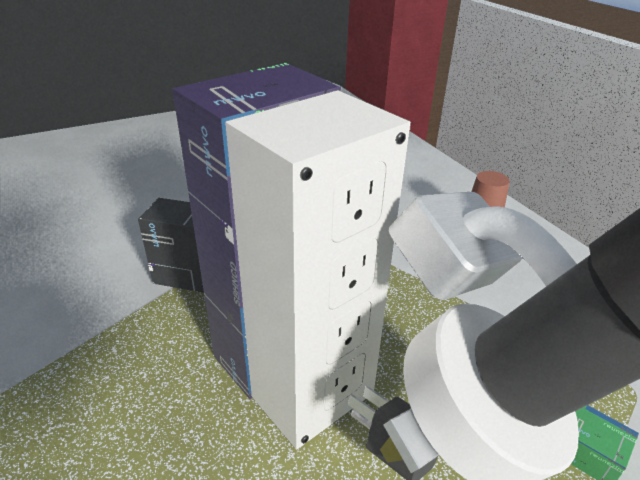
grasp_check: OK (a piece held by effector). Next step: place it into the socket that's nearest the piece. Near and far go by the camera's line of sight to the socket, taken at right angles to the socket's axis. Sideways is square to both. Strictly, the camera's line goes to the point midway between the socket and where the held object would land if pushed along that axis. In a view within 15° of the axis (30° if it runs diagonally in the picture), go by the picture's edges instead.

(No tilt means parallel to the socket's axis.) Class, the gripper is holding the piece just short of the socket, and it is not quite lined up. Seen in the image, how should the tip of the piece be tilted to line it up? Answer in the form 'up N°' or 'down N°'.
up 8°

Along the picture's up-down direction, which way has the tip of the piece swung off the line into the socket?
Downward

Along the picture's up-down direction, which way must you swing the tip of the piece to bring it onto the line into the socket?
Upward

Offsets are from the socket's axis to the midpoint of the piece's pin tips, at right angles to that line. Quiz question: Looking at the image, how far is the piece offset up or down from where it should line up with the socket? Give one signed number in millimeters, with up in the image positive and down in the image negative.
-4.0 mm

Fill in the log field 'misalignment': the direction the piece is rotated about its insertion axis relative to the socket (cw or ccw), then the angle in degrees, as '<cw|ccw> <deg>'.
cw 17

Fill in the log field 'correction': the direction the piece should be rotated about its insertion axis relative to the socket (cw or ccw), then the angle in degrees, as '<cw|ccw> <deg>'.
ccw 17

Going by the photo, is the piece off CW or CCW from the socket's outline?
It's off 17° CW.
